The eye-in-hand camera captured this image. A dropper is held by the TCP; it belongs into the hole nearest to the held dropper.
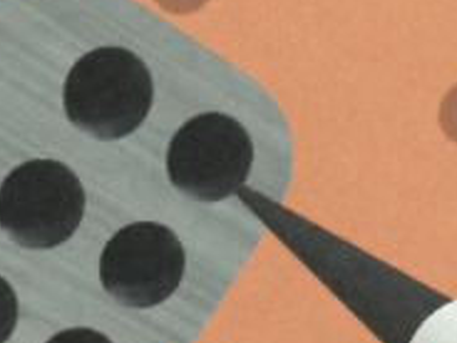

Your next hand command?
Swing the dropper's back end 4° left and 4° up in the image, pivoting on its leading end. Then slide it straight in.
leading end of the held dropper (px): x=240, y=190
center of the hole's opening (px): x=108, y=93
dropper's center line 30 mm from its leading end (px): x=386, y=300
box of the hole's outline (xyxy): [62, 46, 153, 140]
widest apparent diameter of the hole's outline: 96 px
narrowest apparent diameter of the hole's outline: 89 px
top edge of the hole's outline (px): x=108, y=46
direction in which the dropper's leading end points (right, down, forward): [-0.32, -0.43, 0.84]
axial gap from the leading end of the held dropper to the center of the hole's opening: 46.4 mm
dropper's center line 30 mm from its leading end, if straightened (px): x=362, y=275
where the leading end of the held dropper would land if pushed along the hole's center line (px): x=109, y=98
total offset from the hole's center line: 0.6 mm
